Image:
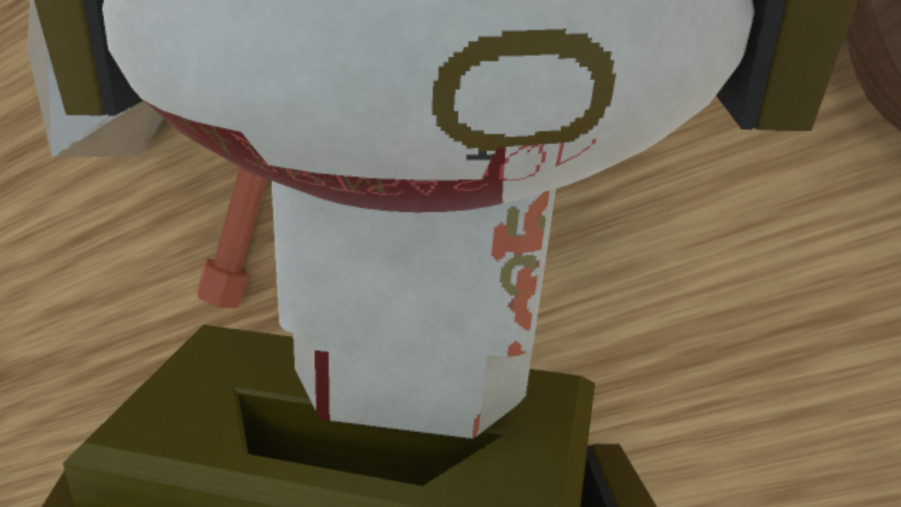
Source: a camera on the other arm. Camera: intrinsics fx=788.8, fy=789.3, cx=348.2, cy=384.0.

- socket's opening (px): (348, 436)
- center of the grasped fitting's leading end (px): (401, 409)
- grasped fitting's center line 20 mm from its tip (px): (407, 262)
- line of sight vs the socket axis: 54°
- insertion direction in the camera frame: [0.03, 0.85, 0.53]
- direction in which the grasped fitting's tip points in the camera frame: [0.00, 0.84, 0.54]
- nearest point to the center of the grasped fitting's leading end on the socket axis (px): (347, 422)
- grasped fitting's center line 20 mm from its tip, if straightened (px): (402, 261)
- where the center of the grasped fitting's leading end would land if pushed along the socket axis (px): (401, 423)
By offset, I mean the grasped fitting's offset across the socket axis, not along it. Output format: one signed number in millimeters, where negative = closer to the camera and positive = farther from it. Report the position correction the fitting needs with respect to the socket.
-2.7
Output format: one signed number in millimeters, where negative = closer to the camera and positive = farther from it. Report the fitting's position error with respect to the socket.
2.7
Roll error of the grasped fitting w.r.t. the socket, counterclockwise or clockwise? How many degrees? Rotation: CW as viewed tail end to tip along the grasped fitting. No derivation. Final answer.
6° counterclockwise
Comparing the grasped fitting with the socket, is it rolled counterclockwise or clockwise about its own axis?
counterclockwise
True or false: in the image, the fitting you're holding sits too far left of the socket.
False
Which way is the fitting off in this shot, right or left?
It's off to the right.
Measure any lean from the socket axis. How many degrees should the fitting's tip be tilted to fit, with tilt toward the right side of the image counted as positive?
2°
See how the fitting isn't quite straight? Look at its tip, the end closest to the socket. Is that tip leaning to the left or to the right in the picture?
Left
